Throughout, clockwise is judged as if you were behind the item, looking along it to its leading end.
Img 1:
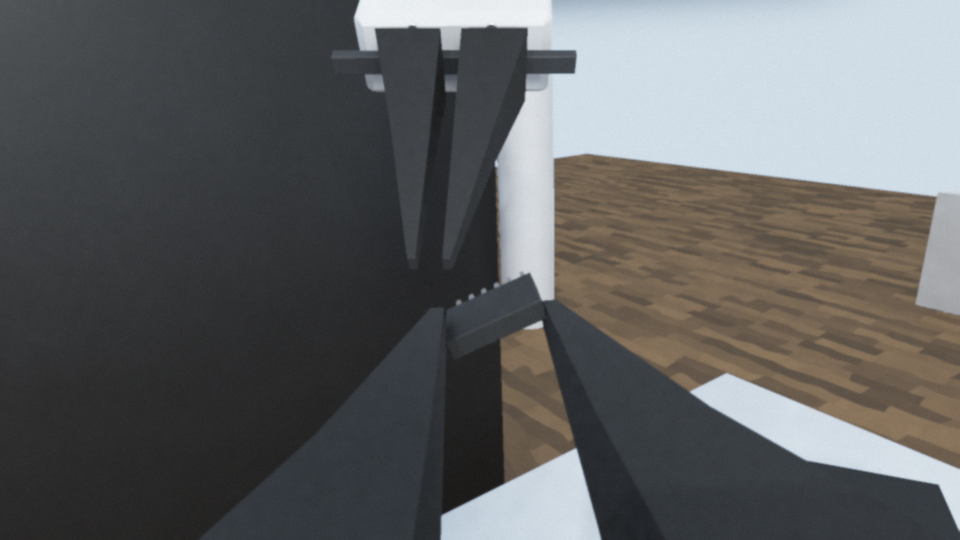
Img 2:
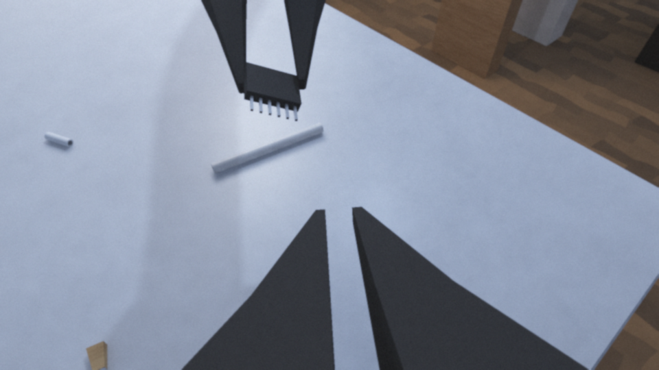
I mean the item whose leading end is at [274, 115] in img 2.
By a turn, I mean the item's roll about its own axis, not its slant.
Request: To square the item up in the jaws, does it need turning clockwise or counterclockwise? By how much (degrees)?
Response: 21.7° clockwise
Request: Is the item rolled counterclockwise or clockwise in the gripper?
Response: counterclockwise
